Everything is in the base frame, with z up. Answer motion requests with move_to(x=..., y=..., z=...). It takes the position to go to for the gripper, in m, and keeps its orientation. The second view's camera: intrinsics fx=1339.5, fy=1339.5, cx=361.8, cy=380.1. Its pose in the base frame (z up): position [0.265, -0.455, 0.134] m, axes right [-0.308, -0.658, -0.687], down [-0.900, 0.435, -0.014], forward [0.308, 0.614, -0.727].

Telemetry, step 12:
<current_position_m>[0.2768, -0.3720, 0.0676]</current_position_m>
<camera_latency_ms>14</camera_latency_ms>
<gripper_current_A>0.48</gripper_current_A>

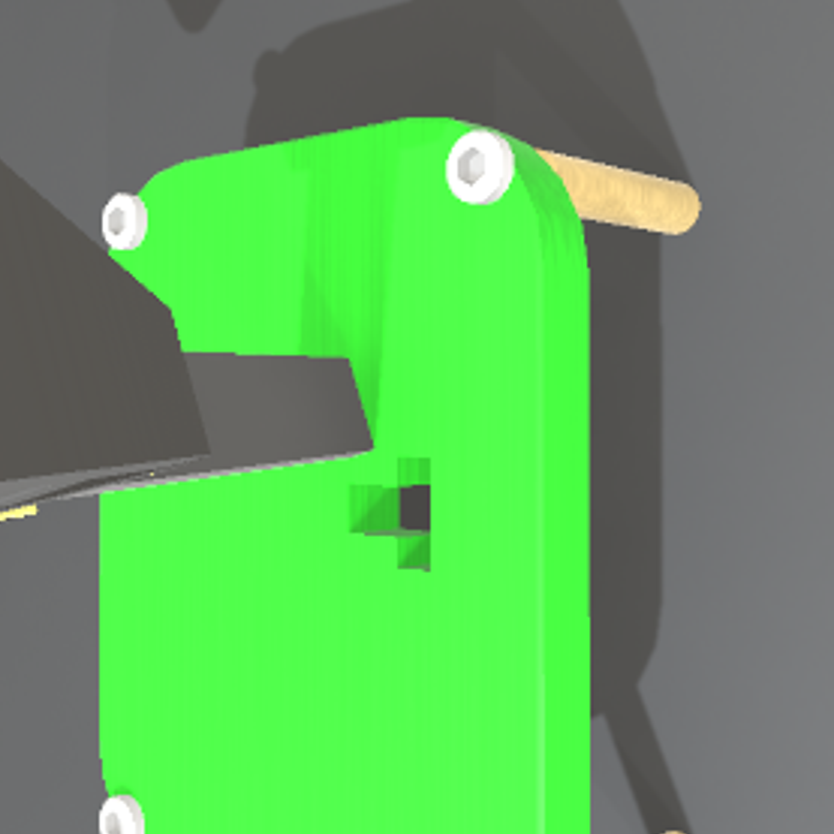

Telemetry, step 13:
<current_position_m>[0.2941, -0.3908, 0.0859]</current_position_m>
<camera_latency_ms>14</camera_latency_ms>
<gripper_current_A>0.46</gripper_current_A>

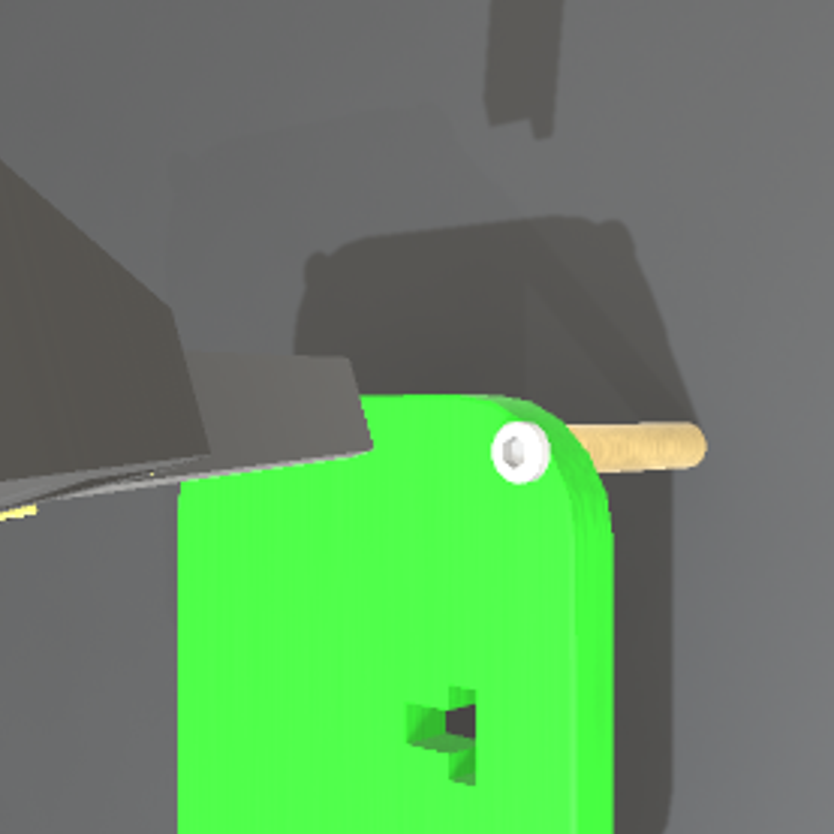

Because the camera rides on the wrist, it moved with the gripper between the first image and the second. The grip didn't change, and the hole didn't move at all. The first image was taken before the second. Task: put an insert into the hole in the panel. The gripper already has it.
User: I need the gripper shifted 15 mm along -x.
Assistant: move_to(x=0.2791, y=-0.3908, z=0.0859)

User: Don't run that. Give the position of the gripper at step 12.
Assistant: [0.2768, -0.3720, 0.0676]

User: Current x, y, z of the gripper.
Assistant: [0.2941, -0.3908, 0.0859]
